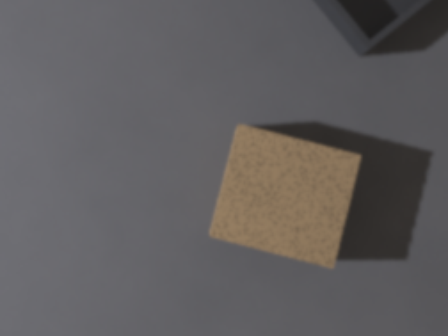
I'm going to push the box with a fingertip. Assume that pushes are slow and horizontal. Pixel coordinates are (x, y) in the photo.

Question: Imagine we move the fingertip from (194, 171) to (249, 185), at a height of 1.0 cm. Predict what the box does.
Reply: It slides along with almost no turn.
